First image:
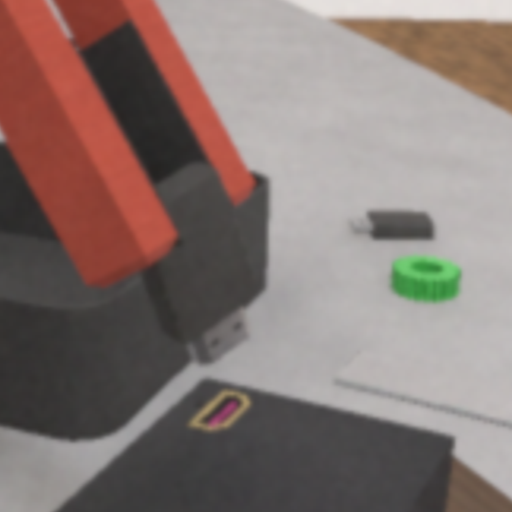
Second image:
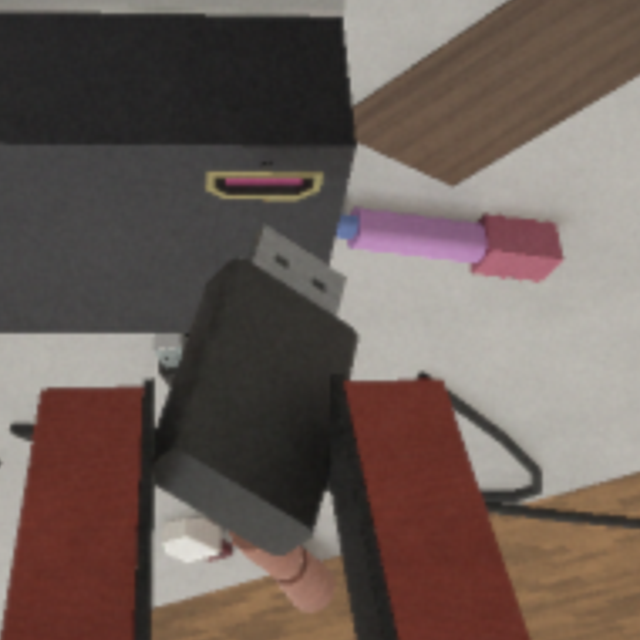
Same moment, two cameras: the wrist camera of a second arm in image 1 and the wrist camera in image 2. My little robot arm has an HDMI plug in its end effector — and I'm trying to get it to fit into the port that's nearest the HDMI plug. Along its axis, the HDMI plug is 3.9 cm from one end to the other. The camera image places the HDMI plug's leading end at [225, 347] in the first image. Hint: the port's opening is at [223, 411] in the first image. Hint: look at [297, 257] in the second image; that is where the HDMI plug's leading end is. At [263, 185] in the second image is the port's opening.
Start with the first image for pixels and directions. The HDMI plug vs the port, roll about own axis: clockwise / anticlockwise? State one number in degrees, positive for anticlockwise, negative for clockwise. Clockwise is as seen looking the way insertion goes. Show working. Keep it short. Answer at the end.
Across its tip, its midline runs from [199, 366] to [250, 329]
Matched to the port, that would run from [211, 369] to [238, 326]
So it's rolled about 27° clockwise
Answer: -27
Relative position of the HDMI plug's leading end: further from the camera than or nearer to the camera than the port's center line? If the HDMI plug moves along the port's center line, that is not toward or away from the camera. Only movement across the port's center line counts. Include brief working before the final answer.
The first image: tip at [225, 347], port at [223, 411]
The second image: tip at [297, 257], port at [263, 185]
Let g be the gap along the axis, d the offset away from the first image's camera, and s the offset to the right in the first image
s ≈ 0.3 mm
In the first image it looks 13.2 mm out along the axis: 0.88 g + 0.47 d = 13.2
In the second image it looks 4.3 mm across the axis (right is positive): 0.94 d + 0.33 s = 4.3
Solving: g = 12.6 mm, d = 4.5 mm
Answer: further
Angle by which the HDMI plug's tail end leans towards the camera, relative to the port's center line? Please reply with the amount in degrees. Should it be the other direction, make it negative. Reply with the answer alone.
11
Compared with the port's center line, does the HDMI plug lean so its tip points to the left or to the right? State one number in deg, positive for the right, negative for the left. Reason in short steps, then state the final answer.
Tip at [225, 347]
30 mm back along its center line: [181, 227]
If it were straight, that would be at [227, 210]
The difference has a component of 45.8 px to the left
At about 5.13 px/mm, that's 45.8 / 5.13 = 8.9 mm
Its tail end leans asin(8.9 / 30) = 17° that way, so its tip points to the right
Answer: 17
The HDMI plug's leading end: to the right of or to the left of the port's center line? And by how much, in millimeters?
0.3 mm right
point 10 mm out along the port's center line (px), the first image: [223, 368]
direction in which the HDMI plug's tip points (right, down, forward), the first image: [0.28, 0.72, 0.64]
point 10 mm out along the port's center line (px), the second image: [266, 246]
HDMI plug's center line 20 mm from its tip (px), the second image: [264, 374]
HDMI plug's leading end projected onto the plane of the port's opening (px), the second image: [292, 180]
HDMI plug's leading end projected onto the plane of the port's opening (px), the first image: [224, 401]
